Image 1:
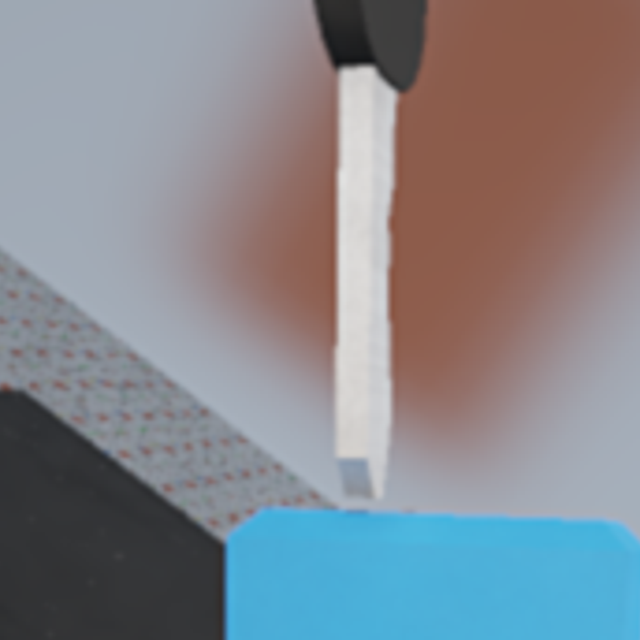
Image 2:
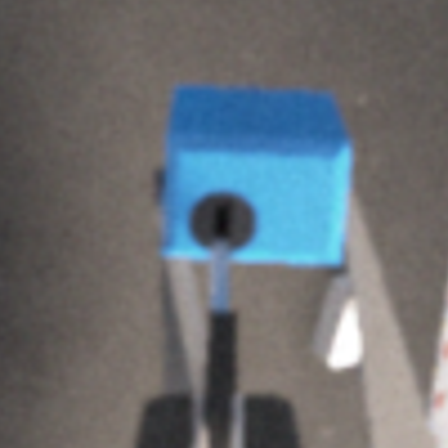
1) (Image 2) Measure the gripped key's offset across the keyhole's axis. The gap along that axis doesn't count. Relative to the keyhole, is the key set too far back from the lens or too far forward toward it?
Too far back from the lens, 3.5 mm.

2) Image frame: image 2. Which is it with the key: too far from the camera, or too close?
Too far from the camera, 3.5 mm.

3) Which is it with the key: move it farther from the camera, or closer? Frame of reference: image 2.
Move it closer to the camera, 3.5 mm.

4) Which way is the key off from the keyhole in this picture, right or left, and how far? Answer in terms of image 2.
Left, 0.6 mm

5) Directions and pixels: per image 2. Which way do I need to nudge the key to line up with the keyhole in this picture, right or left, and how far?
Right, 0.6 mm

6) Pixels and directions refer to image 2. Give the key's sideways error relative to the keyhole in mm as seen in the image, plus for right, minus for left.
-0.6 mm

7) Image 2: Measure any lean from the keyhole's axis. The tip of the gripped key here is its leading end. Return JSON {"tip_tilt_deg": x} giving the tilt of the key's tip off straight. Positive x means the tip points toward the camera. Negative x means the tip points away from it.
{"tip_tilt_deg": 2.1}

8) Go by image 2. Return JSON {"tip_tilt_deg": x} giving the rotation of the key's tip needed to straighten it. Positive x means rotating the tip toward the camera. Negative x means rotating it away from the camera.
{"tip_tilt_deg": -2.1}
